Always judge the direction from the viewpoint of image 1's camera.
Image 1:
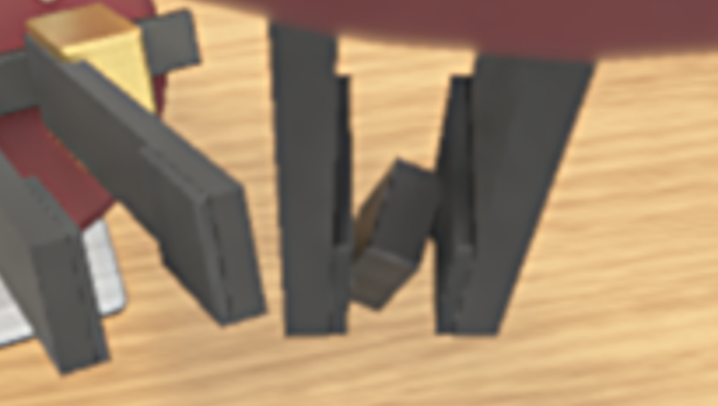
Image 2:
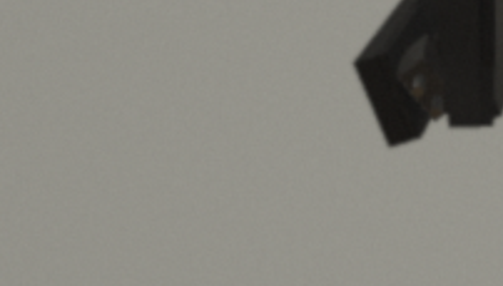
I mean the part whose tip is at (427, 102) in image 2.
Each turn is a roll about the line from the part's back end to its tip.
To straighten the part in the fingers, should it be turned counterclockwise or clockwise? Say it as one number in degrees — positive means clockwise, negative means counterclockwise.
-18
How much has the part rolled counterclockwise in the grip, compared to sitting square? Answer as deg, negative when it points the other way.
-18
